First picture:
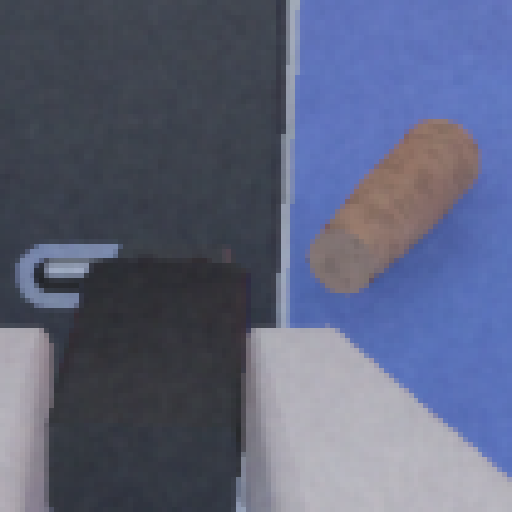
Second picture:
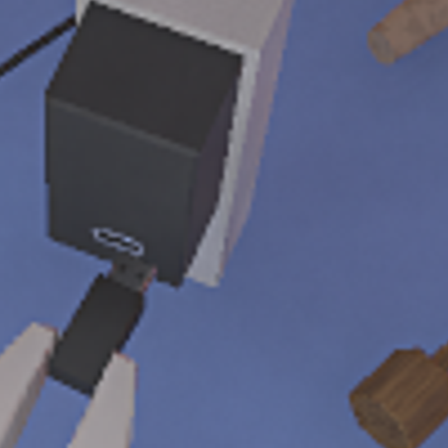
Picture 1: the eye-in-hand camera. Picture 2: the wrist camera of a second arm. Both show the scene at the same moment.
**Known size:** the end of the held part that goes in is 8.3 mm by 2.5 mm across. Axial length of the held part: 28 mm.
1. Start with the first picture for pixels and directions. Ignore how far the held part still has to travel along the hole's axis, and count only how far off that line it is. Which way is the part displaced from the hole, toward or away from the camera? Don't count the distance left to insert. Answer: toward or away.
toward

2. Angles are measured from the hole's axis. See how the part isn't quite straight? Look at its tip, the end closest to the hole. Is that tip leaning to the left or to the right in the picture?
Right

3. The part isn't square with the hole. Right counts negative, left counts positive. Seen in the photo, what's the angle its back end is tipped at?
4.8°

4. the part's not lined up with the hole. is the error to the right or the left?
to the right

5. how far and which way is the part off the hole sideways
5.9 mm right
